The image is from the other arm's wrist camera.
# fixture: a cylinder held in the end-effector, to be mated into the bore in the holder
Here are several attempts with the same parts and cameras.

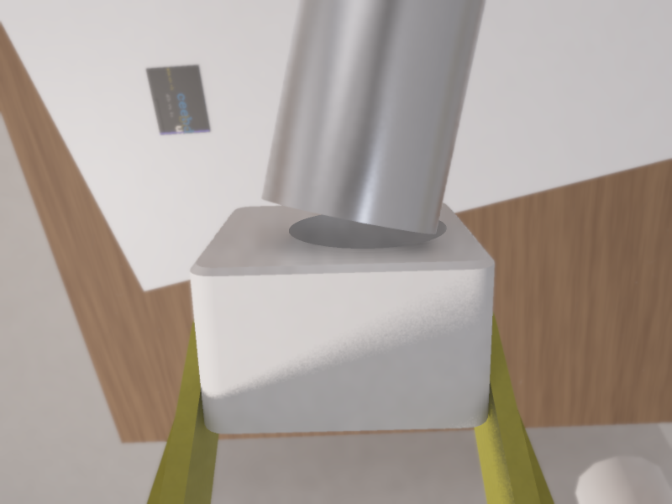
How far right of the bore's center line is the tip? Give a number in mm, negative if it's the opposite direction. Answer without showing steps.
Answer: -3.4
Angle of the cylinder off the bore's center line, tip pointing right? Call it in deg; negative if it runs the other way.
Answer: -13
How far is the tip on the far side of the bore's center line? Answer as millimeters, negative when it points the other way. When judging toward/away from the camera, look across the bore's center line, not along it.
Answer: -14.6

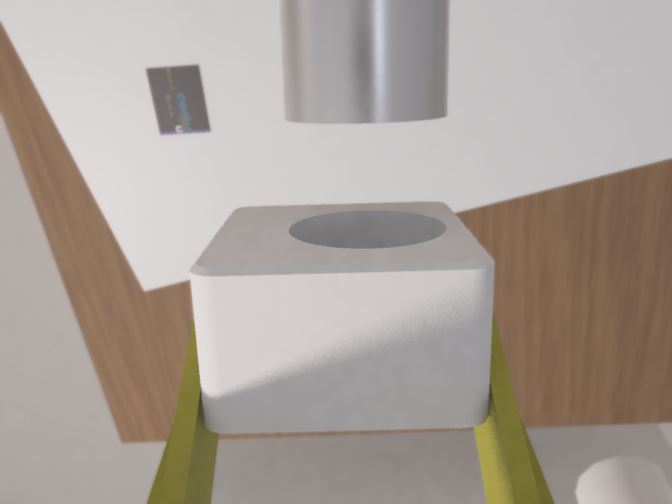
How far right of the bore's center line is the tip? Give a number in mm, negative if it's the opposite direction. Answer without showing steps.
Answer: 0.0
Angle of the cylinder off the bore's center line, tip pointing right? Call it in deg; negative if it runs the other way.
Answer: 0
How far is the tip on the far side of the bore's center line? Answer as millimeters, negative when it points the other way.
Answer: 0.0

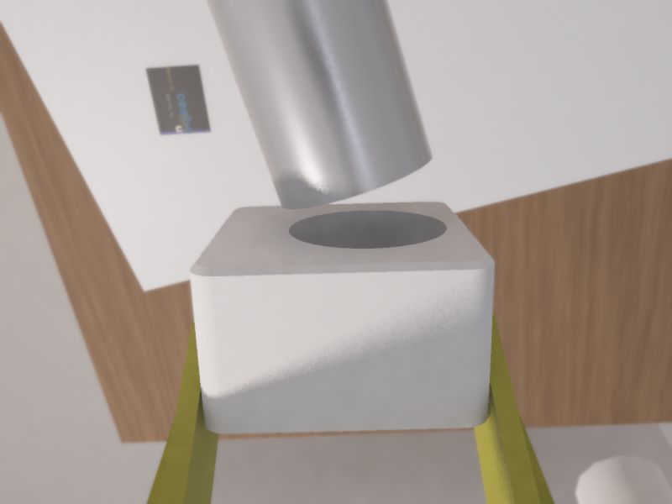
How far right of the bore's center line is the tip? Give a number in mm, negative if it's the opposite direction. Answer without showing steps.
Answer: -2.0
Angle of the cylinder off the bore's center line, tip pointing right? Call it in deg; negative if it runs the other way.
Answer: 17
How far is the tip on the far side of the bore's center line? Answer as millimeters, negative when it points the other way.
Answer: -0.5

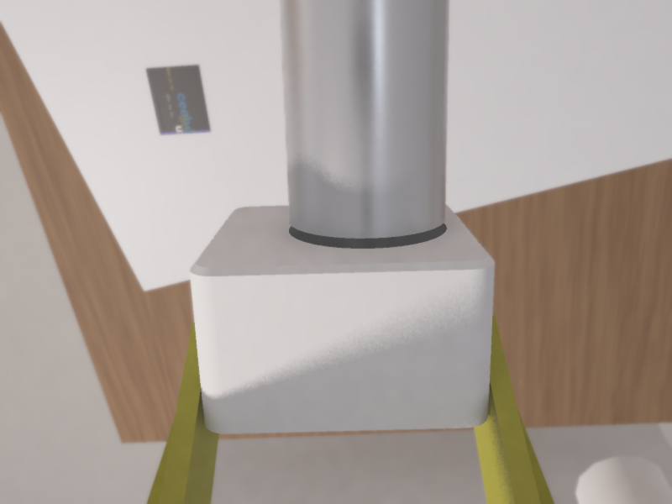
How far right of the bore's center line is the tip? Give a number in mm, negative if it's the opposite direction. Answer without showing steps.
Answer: -0.1
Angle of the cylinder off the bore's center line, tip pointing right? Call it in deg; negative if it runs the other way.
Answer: 0
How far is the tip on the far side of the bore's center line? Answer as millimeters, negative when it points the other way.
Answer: 0.0

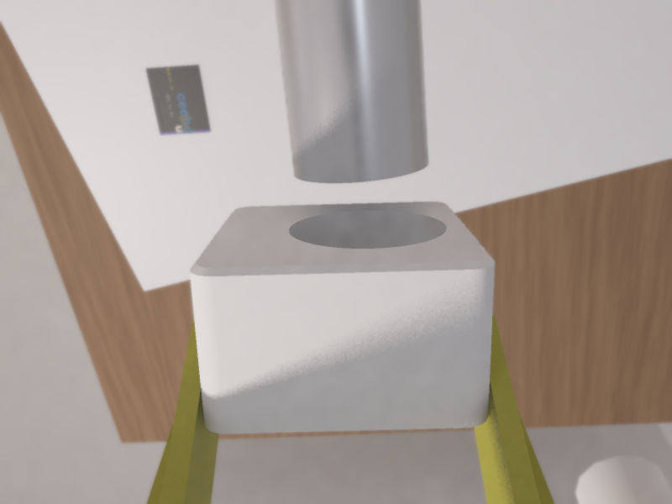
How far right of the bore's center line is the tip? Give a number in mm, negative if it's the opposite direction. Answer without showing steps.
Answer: -1.1
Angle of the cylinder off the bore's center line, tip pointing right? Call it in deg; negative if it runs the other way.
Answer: 4
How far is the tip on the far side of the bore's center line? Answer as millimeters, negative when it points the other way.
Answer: 20.5

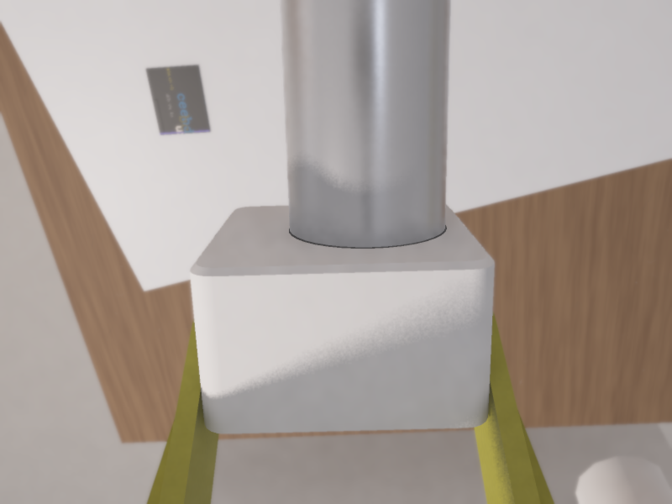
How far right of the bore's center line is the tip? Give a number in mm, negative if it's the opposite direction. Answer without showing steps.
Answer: -0.1
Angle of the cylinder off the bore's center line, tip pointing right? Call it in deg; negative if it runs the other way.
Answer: 0
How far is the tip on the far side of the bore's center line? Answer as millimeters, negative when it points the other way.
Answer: 0.0

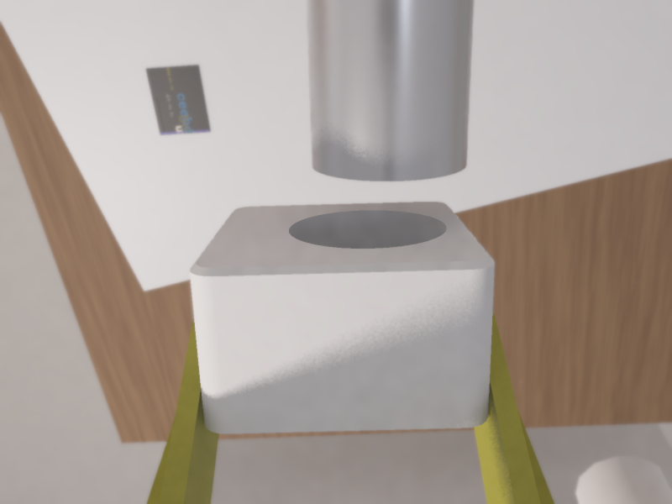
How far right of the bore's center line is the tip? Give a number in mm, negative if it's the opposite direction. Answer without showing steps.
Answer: 4.3
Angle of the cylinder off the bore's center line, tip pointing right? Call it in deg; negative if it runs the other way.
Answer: 0
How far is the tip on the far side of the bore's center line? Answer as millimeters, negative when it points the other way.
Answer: 4.2

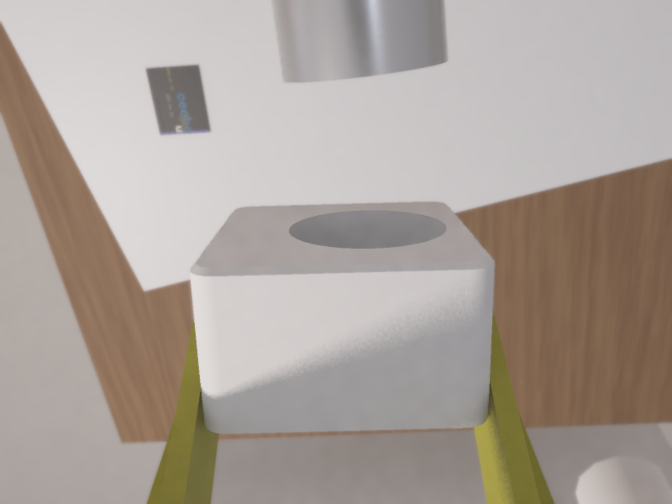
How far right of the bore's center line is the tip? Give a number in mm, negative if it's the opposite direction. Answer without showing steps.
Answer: 0.0
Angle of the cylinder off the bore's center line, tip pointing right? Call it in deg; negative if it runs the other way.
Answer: 5
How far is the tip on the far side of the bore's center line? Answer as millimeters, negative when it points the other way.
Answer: -0.2
